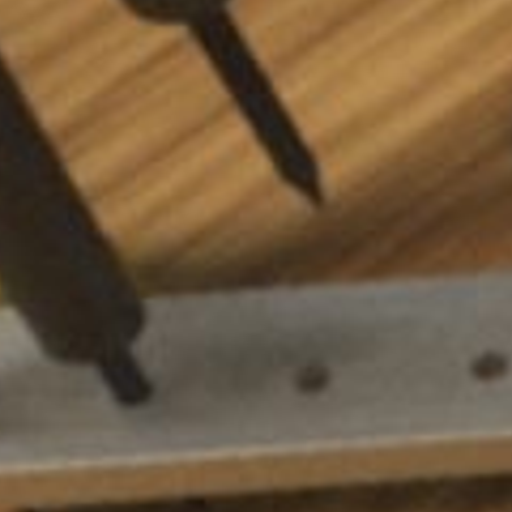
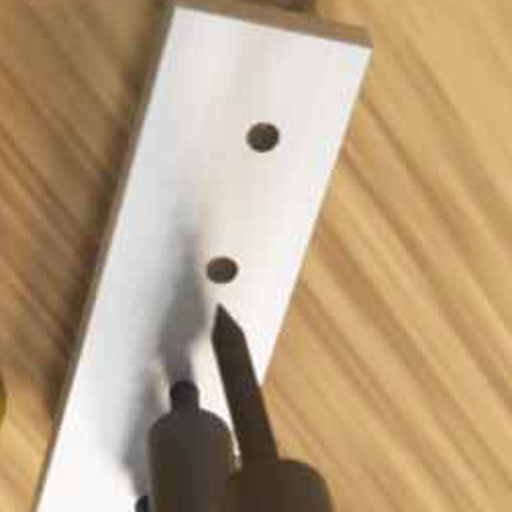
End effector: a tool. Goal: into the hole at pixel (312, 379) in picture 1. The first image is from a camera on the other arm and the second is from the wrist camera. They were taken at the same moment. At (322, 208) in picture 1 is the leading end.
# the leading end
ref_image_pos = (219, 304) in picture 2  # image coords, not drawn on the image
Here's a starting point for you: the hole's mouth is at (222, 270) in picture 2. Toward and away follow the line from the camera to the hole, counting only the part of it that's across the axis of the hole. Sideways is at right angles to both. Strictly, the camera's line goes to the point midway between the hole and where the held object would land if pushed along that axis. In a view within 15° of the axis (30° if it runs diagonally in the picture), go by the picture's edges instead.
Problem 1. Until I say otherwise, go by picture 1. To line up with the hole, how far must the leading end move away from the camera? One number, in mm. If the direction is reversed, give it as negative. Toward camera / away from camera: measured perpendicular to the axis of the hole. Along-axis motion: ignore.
-0.9
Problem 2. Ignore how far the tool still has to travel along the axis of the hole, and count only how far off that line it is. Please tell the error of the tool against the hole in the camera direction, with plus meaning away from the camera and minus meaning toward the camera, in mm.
+0.9 mm
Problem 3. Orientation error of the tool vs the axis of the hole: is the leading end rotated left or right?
Right
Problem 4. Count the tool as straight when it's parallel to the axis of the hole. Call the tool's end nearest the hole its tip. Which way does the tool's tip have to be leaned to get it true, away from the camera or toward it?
Toward
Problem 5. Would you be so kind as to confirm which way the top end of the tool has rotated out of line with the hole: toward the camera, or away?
Toward
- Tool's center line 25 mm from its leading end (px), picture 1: (226, 48)
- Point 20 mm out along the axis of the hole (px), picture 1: (254, 262)
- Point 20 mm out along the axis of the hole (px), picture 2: (235, 350)
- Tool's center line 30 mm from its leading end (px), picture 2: (263, 473)
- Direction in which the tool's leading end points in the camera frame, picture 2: [-0.09, -0.46, 0.88]
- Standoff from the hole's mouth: 23.2 mm
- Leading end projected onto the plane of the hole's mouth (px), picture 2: (204, 215)
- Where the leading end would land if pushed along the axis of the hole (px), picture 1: (384, 346)
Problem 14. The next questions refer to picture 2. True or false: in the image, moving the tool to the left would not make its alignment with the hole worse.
False
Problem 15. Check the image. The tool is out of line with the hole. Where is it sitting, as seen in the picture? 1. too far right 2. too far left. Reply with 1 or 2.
2
